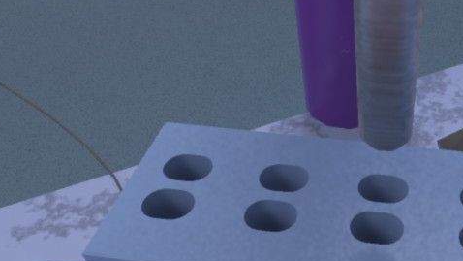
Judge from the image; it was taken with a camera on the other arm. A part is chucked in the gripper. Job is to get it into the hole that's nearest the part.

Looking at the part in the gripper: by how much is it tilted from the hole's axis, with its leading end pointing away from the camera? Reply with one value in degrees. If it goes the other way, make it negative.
8

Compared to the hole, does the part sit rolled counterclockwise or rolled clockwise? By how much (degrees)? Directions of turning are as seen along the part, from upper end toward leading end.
1° counterclockwise

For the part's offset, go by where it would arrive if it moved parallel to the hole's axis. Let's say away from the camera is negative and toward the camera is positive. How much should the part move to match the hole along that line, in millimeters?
+5.1 mm

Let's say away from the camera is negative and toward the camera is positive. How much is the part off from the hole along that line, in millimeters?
-5.1 mm

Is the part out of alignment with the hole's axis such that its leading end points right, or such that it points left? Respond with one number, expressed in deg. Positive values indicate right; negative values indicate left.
1
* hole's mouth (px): (376, 227)
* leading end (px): (385, 142)
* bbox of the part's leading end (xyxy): [369, 134, 400, 151]
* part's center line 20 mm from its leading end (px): (386, 83)
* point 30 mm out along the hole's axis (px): (379, 150)

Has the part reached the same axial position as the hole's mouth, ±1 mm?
no
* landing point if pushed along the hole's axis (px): (382, 214)
